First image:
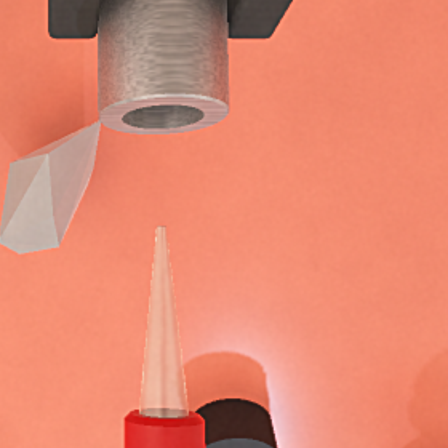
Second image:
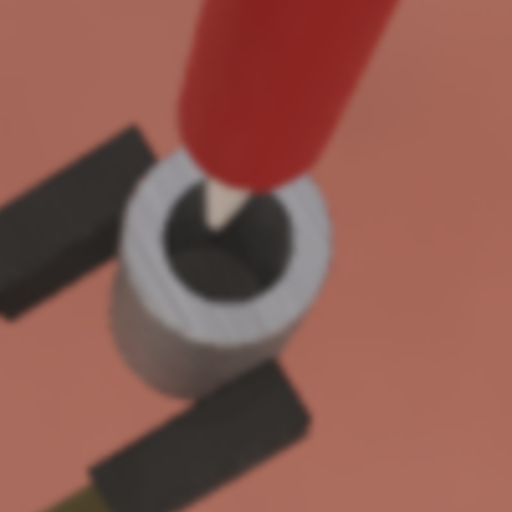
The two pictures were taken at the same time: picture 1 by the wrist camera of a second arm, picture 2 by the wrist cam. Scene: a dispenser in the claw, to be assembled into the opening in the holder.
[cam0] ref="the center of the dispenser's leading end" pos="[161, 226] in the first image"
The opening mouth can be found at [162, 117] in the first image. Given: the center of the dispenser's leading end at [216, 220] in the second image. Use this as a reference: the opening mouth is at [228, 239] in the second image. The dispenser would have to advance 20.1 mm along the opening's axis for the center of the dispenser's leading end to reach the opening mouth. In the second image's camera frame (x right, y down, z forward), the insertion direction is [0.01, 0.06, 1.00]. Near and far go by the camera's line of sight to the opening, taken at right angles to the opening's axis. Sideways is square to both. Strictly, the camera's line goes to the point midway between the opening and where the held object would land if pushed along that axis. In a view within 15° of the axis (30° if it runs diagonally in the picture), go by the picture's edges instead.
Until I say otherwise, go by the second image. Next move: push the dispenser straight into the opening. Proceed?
Not yet. Shift the dispenser 4 mm to the far side. Then guide it straight in.
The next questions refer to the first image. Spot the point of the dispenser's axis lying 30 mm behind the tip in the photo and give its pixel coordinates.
[163, 408]
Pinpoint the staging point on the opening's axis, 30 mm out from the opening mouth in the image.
[165, 286]
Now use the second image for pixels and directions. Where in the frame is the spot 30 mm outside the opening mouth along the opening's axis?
[261, 154]
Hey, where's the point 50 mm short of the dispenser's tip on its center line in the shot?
[284, 34]
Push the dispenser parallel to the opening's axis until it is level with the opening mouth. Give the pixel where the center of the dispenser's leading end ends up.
[198, 271]
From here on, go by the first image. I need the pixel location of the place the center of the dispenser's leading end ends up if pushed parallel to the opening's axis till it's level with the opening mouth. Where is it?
[159, 109]
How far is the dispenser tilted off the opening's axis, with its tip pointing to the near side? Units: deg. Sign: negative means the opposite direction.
0
